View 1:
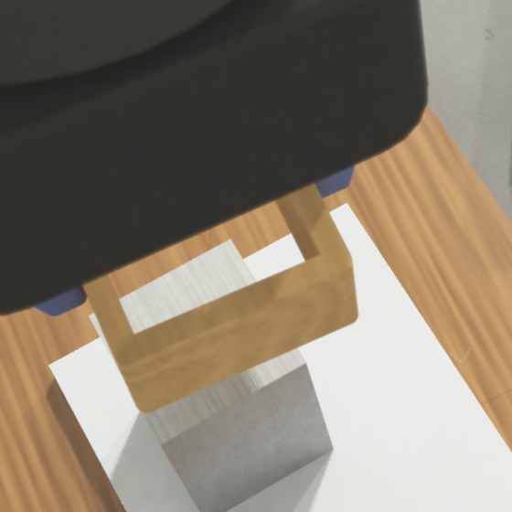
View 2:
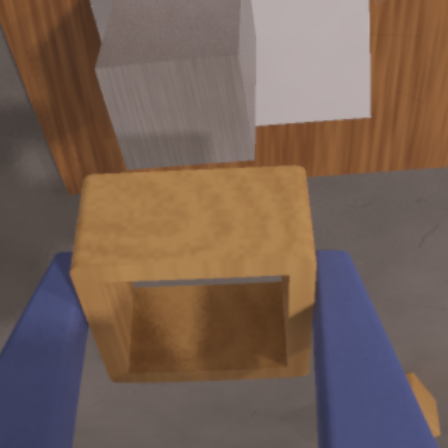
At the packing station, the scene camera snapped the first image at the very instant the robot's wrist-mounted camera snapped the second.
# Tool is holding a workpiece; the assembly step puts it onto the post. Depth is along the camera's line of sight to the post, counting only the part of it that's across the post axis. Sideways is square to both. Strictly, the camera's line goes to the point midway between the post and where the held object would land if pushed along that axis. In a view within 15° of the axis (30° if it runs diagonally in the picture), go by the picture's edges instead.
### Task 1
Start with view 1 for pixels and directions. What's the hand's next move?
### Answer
Swing the workpiece's back end 3° to the left, pivoting on its leading end. Roll it 5° anticlockwise, as seen from its back end. Shift the workpiece 5 mm to the left and 3 mm further from the camera. Then push it straight on.
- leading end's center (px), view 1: (208, 271)
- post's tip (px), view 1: (196, 338)
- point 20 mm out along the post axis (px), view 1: (168, 278)
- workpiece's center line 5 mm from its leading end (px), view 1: (202, 253)
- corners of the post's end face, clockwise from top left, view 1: (88, 315), (230, 238), (306, 362), (159, 445)
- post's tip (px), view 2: (178, 116)
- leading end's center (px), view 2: (201, 238)
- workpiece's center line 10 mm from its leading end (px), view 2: (201, 294)
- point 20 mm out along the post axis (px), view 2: (167, 205)
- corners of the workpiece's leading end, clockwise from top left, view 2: (81, 173), (305, 163), (300, 291), (117, 299)
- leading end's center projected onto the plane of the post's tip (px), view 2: (209, 130)
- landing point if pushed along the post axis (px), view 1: (237, 343)
